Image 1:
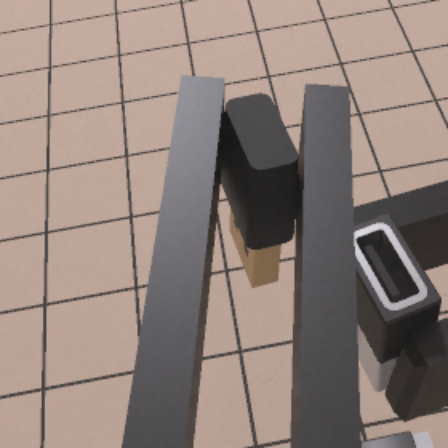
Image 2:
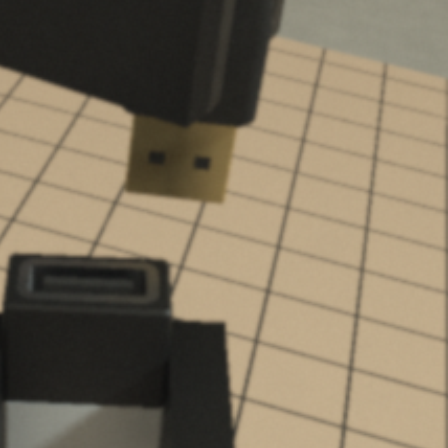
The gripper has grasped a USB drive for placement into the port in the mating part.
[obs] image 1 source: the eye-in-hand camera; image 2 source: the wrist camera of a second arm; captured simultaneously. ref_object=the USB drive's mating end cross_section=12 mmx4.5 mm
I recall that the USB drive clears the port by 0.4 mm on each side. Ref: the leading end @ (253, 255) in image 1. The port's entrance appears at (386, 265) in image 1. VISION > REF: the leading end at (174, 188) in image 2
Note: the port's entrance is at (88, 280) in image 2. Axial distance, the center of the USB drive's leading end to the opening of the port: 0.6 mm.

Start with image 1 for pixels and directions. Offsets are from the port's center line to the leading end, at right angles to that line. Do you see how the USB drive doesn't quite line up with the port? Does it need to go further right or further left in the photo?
It needs to go further right.

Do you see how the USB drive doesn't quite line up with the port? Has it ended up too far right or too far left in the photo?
It's ended up too far left.

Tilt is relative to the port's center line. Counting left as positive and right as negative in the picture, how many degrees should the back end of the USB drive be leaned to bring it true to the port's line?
4°

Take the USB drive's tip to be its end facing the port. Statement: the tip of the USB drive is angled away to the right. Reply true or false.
false

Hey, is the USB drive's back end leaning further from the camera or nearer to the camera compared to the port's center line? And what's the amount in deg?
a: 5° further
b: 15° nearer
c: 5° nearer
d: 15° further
a

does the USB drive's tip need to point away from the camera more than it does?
yes

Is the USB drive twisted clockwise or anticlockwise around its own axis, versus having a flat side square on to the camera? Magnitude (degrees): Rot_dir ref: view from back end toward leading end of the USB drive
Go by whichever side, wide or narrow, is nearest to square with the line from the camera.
Anticlockwise, 22°

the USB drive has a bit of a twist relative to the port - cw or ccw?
cw

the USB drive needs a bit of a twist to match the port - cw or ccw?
ccw

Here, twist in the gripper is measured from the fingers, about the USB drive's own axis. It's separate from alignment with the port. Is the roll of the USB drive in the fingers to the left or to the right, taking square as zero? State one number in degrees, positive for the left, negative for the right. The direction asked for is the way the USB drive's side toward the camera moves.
-22

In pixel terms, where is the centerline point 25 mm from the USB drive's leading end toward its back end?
(259, 152)

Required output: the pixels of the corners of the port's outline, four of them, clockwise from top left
(354, 239), (382, 228), (421, 292), (391, 304)

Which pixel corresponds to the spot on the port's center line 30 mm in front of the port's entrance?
(400, 151)

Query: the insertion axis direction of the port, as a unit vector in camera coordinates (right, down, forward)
[0.05, 0.73, 0.68]

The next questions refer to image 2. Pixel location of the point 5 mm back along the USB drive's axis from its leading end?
(179, 154)

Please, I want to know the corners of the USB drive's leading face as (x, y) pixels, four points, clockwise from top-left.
(126, 172), (224, 183), (223, 205), (123, 193)

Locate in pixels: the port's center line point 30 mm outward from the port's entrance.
(99, 21)

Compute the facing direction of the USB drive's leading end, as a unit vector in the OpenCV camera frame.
[-0.07, 0.79, 0.60]

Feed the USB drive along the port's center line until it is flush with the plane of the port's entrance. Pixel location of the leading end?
(174, 192)

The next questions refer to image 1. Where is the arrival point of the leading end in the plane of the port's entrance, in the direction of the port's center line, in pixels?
(253, 257)
